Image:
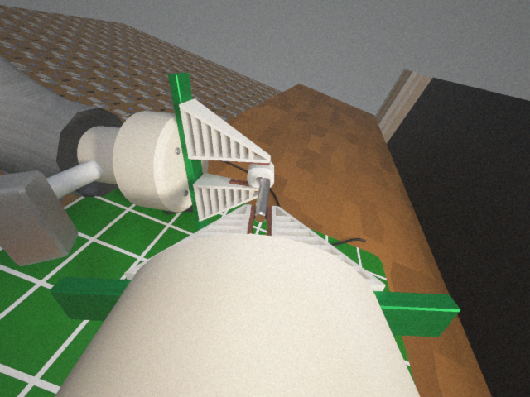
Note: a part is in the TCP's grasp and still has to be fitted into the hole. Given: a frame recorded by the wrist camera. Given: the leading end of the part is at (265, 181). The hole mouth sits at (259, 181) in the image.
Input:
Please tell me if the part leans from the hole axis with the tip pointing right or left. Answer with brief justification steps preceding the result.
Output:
Tip at (265, 181)
30 mm back along its center line: (261, 207)
If it were straight, that would be at (263, 207)
The difference has a component of 2.0 px left
At about 1.79 px/mm, that's 2.0 / 1.79 = 1.1 mm
Its rear end leans asin(1.1 / 30) = 2° that way, so its tip points right
Final answer: right

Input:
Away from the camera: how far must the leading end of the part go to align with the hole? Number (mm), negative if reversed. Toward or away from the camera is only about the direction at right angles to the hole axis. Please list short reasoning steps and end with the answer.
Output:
Tip at (265, 181), hole at (259, 181)
Gap along the axis ≈ 5.9 mm
Pushed straight in, it lands at (265, 177)
Its miss has a component of 4.4 px towards the camera
Scale that way ≈ 1.26 px/mm
Offset = 4.4 / 1.26 = 3.5 mm
Final answer: 3.5

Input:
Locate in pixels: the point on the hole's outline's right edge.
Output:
(264, 181)

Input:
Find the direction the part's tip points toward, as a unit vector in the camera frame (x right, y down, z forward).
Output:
[0.07, -0.55, 0.83]

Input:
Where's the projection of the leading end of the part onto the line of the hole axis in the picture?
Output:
(259, 185)
